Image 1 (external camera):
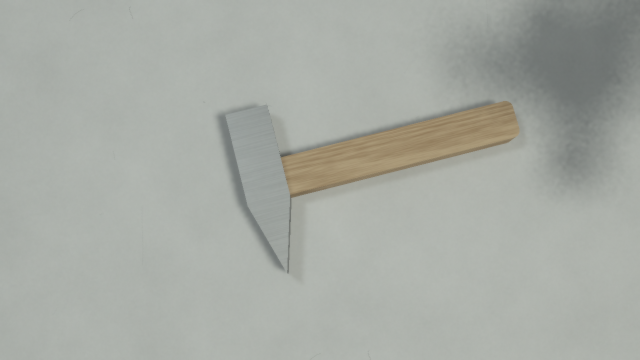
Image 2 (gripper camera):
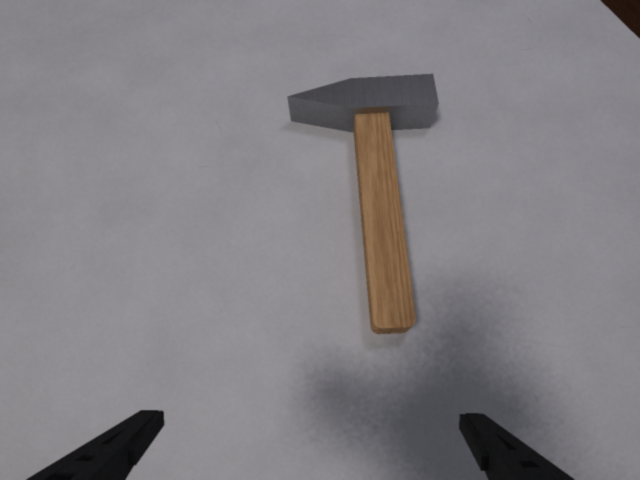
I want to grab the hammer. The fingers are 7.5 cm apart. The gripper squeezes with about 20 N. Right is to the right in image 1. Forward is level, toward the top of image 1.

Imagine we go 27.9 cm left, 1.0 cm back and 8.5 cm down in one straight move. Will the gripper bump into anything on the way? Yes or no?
No
